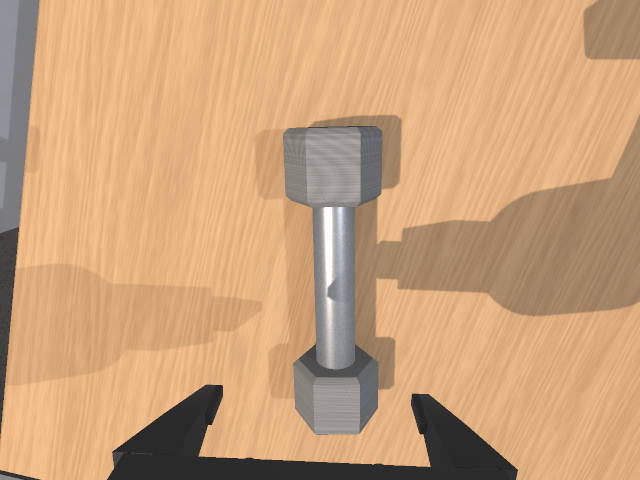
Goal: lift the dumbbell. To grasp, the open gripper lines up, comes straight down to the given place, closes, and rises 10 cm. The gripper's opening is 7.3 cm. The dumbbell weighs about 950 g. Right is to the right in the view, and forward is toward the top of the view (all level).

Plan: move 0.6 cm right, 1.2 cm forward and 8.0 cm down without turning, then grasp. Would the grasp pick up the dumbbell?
No

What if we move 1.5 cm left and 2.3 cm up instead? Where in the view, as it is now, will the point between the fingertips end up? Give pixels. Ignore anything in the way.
[272, 435]

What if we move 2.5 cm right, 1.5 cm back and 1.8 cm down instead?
[375, 398]
